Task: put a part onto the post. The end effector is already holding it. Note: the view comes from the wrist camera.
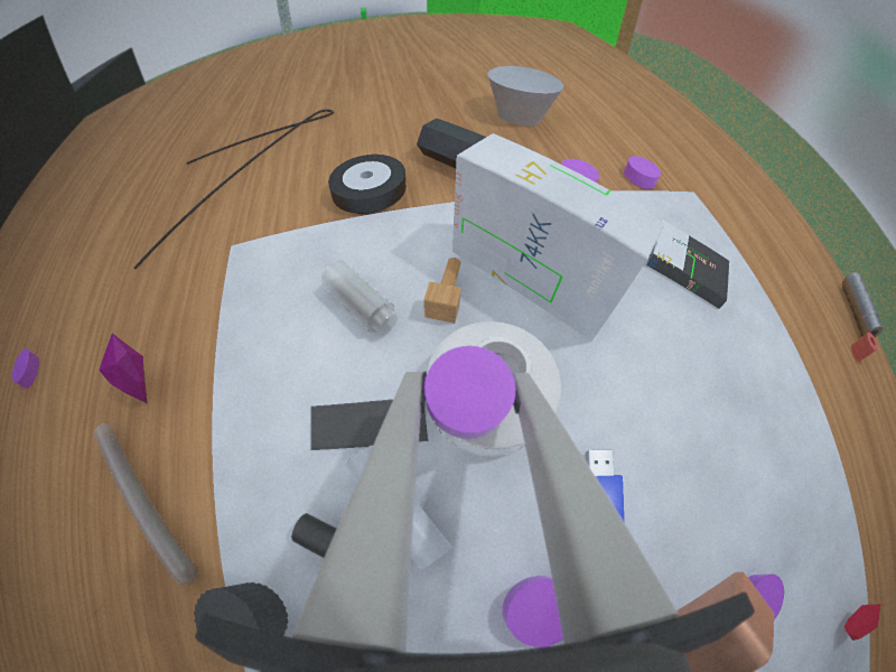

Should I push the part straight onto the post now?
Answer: Not yet. Tilt the part's tail end 4° to the far side, pivoting on its leading end. Shift the part 8.1 mm right and 17.7 mm to the far side. Then guide it straight on.

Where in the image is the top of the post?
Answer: (500, 364)

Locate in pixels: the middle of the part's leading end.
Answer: (467, 398)

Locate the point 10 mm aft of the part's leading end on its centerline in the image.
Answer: (469, 389)

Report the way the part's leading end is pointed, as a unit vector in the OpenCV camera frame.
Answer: [-0.04, 0.42, 0.91]

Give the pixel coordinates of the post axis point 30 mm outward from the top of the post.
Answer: (514, 323)

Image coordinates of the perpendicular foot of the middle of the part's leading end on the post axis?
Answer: (501, 360)

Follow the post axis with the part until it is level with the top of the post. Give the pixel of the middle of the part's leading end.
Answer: (467, 401)
